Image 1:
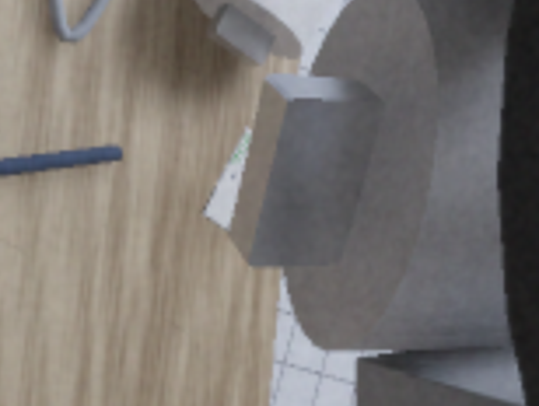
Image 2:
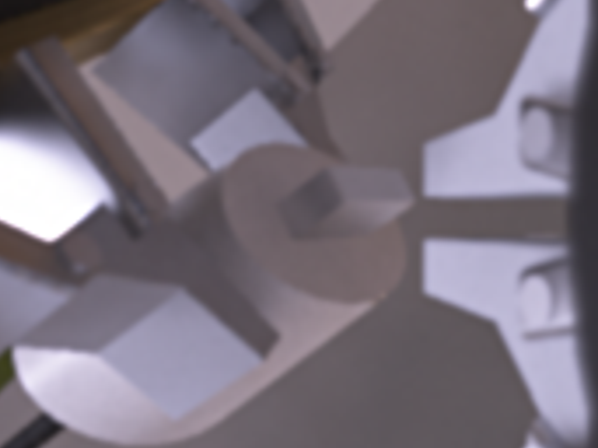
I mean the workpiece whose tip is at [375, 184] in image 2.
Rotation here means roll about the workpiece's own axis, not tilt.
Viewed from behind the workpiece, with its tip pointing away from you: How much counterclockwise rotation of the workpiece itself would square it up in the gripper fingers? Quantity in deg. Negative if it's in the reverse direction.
-28

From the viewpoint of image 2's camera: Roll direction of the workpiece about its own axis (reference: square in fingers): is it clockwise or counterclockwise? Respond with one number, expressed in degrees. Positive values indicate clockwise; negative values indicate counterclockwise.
28

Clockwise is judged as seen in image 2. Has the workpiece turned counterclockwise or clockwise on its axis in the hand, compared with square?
Clockwise

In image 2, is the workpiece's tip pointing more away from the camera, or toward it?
Toward
